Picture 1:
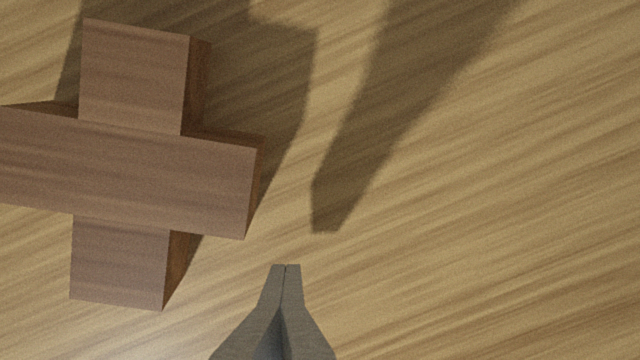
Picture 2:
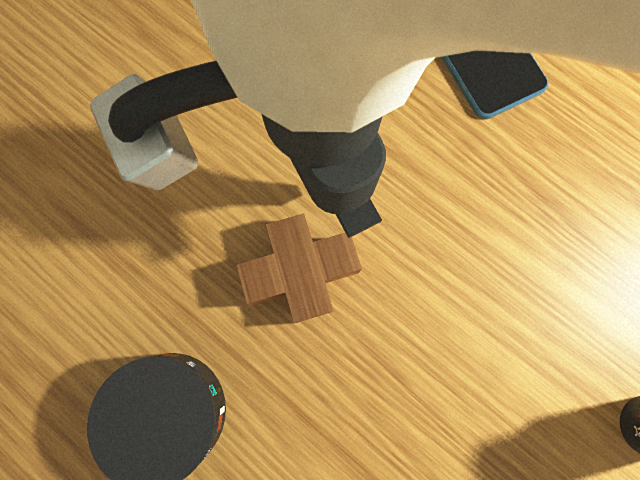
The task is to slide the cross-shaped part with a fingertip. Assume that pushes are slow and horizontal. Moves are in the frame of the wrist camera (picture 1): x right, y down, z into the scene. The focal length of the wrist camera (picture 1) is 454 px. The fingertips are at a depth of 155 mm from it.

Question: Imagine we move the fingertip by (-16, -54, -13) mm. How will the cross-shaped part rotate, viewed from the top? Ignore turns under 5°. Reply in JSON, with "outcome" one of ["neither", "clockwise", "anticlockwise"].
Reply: {"outcome": "anticlockwise"}

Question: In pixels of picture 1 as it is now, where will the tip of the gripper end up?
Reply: (233, 128)
